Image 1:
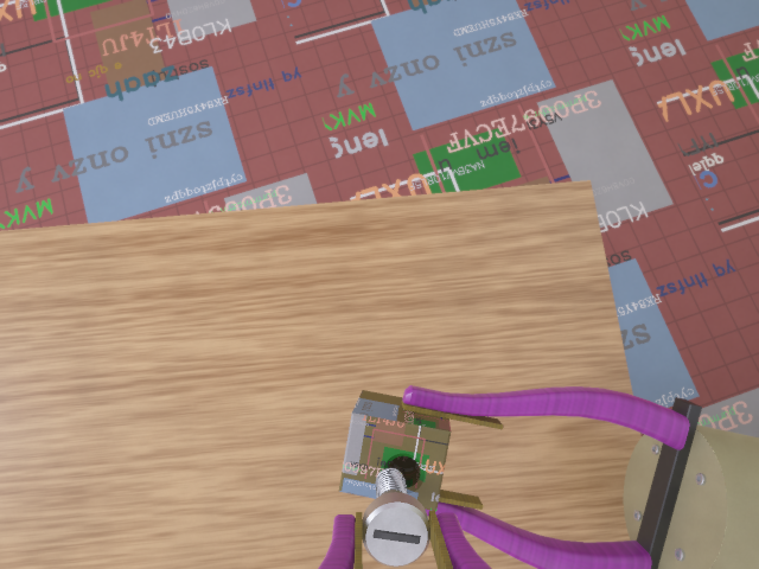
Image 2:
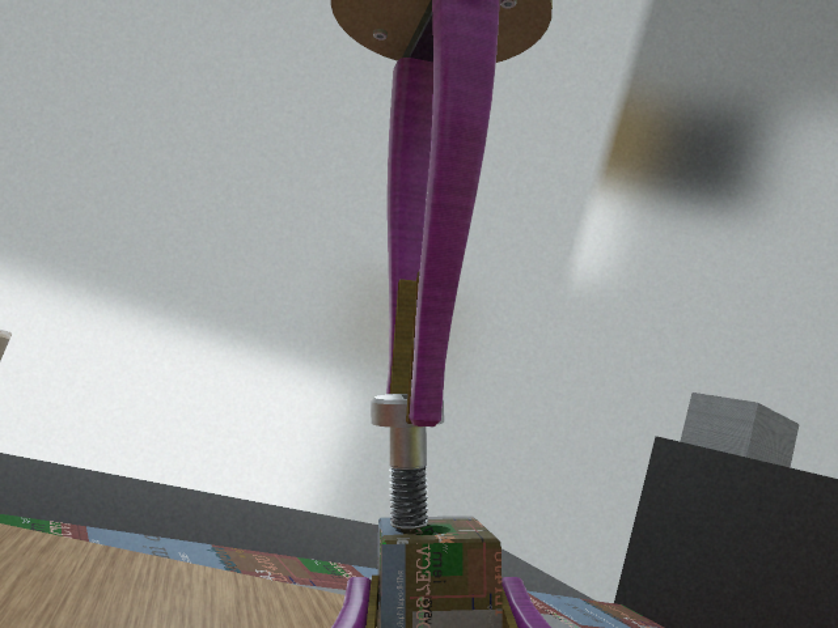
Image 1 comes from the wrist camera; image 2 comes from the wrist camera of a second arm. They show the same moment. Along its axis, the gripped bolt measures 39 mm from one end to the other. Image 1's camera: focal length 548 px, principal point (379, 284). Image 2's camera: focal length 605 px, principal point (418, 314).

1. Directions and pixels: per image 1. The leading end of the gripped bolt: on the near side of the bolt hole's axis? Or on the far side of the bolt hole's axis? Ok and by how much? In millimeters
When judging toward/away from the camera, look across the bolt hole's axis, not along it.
Far side, 3.6 mm
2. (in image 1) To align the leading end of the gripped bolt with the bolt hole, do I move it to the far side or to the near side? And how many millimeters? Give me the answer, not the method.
Near side, 3.6 mm
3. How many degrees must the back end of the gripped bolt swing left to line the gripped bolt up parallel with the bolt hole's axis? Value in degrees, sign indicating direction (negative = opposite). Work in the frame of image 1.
7
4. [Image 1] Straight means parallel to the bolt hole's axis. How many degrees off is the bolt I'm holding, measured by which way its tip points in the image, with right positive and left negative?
-7°
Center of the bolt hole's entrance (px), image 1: (403, 473)
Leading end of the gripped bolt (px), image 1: (390, 481)
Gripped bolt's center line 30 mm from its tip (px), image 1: (395, 521)
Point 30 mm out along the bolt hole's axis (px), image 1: (400, 508)
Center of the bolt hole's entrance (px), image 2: (423, 529)
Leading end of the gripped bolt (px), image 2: (409, 524)
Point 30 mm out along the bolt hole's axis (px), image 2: (423, 428)
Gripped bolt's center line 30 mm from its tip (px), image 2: (407, 426)
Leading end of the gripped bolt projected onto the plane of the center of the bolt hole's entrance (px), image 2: (409, 527)
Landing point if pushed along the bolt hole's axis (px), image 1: (390, 480)
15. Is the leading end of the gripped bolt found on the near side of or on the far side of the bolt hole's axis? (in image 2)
Far side
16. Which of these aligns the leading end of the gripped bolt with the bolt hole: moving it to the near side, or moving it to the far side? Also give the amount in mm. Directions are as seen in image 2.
Near side, 4.5 mm
